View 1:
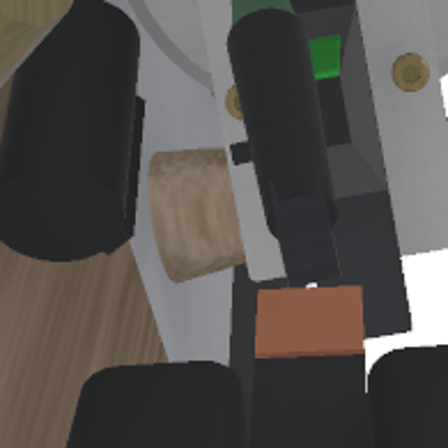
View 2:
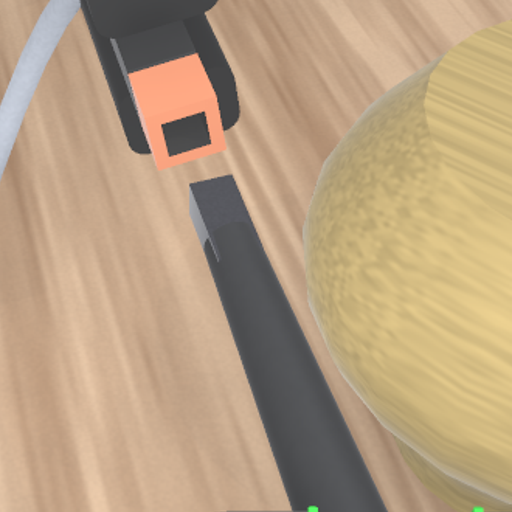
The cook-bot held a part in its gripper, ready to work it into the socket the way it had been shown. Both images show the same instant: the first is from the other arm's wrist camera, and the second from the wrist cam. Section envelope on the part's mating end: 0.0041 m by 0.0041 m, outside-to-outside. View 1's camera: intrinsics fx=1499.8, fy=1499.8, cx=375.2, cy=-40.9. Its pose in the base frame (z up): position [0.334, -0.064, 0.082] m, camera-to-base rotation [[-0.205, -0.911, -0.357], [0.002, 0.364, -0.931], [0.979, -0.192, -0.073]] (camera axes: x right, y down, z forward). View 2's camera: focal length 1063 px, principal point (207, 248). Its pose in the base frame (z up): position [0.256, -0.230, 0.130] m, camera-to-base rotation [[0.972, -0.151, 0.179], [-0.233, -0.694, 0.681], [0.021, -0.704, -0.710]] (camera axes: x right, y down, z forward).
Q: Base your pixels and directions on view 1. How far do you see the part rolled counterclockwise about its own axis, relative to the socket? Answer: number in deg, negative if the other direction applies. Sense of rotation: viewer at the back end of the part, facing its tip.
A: -8
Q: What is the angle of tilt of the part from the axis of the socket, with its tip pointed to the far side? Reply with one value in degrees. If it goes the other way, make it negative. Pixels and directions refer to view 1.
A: 1
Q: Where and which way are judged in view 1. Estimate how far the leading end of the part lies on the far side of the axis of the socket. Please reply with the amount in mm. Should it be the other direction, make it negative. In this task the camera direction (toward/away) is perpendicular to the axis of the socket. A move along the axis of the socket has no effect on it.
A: 0.0
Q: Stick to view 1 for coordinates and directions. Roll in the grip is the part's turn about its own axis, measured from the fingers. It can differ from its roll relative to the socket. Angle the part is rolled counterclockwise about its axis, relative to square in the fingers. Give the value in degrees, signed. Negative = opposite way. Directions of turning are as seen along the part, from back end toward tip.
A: -2
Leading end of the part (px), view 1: (310, 261)
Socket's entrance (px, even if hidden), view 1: (311, 330)
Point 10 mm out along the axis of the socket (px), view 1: (311, 248)
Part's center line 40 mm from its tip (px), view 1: (264, 26)
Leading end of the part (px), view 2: (209, 192)
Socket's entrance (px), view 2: (186, 134)
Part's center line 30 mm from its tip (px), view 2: (328, 486)
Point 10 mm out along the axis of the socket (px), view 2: (215, 204)
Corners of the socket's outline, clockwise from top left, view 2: (160, 124), (204, 111), (211, 143), (169, 157)
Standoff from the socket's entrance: 8.3 mm
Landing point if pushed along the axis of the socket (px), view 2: (186, 135)
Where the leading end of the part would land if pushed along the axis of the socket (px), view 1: (310, 330)
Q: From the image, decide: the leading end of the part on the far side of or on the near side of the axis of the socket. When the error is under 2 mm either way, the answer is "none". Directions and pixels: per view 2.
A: none
